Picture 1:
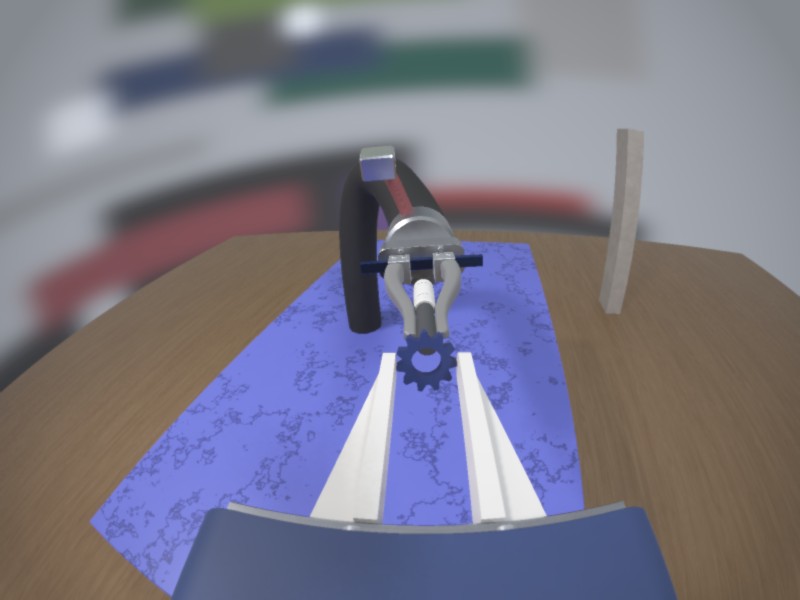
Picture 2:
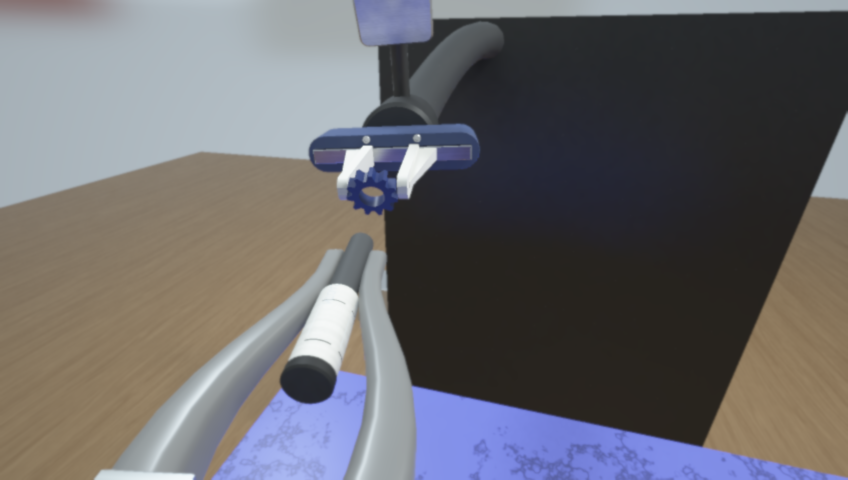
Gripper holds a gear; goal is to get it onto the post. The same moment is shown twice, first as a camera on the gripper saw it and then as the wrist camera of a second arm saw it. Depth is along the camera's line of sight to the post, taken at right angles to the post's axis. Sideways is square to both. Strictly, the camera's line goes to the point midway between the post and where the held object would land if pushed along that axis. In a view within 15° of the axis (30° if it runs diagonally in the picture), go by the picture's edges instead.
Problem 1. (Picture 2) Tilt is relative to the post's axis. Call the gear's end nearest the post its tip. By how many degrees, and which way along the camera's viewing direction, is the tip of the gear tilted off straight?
18° away from the camera

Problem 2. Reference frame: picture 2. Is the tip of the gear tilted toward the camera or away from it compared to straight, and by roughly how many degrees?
Away from the camera, 18°

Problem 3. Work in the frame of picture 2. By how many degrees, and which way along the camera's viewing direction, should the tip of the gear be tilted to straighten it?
18° toward the camera

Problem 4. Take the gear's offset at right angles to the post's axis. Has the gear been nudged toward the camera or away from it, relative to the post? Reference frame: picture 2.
Toward it

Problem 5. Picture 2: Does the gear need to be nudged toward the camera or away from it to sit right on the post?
Away from it

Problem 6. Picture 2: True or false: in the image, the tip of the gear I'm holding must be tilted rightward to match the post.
False

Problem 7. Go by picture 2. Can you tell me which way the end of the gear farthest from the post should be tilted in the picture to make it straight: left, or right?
Right
